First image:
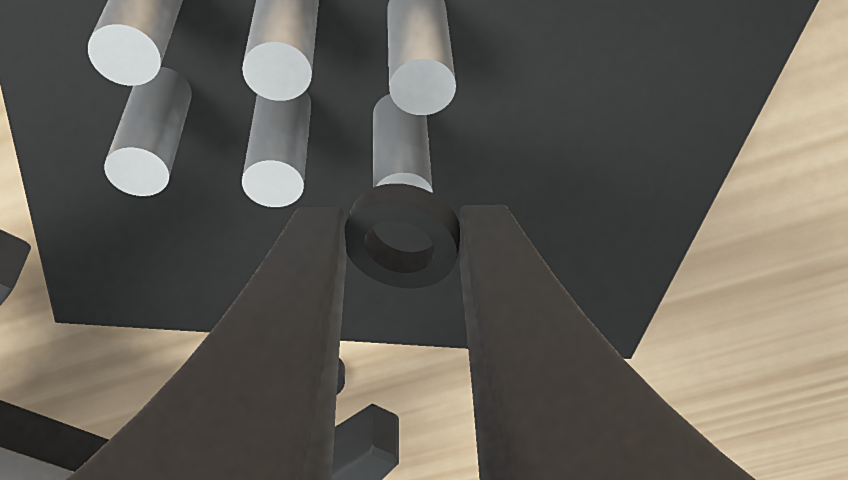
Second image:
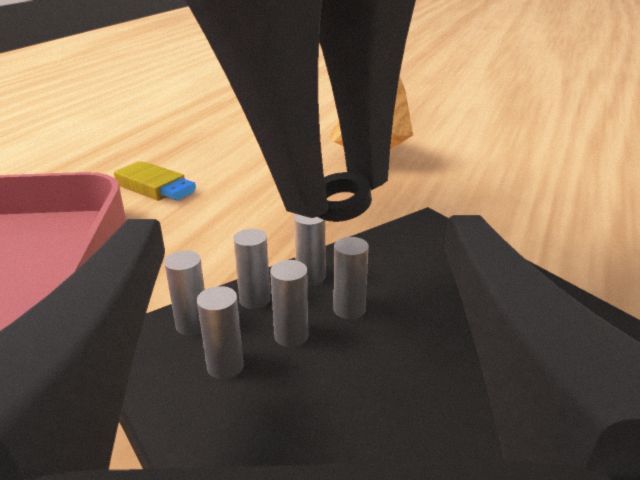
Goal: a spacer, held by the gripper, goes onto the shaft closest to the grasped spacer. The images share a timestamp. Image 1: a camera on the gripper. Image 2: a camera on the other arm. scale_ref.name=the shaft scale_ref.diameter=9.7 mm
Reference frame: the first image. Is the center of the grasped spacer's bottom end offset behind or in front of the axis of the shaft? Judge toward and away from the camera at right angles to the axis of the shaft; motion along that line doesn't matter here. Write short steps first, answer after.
The first image: leading end at (405, 226), shaft at (403, 195)
The second image: leading end at (341, 203), shaft at (351, 245)
Let g be the gap along the axis, d the offset away from the first image's camera, and s the offset to the right in the first image
s ≈ 0.2 mm
In the first image it looks 4.6 mm out along the axis: 0.65 g + 0.76 d = 4.6
In the second image it looks 11.6 mm out along the axis: 0.85 g - 0.35 d + 0.39 s = 11.6
Solving: g = 11.9 mm, d = -4.1 mm
Final answer: In front
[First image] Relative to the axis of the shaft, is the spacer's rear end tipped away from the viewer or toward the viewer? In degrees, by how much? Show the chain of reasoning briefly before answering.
Leading end at (405, 226)
10 mm back along its center line: (391, 273)
If it were straight, that would be at (407, 275)
The difference has a component of 0.9 px toward the viewer
At about 4.95 px/mm, that's 0.9 / 4.95 = 0.2 mm
Its rear end leans asin(0.2 / 10) = 1° that way, so its leading end points away from the viewer
Final answer: Toward, 1°
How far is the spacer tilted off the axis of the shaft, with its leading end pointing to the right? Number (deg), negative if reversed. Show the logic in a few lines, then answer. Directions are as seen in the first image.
Leading end at (405, 226)
10 mm back along its center line: (391, 273)
If it were straight, that would be at (407, 275)
The difference has a component of 16.2 px to the left
At about 7.16 px/mm, that's 16.2 / 7.16 = 2.3 mm
Its rear end leans asin(2.3 / 10) = 13° that way, so its leading end points to the right
Final answer: 13
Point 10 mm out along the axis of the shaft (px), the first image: (404, 238)
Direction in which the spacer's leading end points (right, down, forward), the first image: [0.18, -0.67, 0.72]
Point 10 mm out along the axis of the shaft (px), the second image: (352, 214)
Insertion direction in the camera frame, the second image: [0.00, 0.86, 0.52]
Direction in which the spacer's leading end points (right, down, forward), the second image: [0.18, 0.76, 0.63]
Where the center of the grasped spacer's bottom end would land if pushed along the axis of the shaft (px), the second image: (341, 239)
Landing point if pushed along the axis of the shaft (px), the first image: (403, 175)
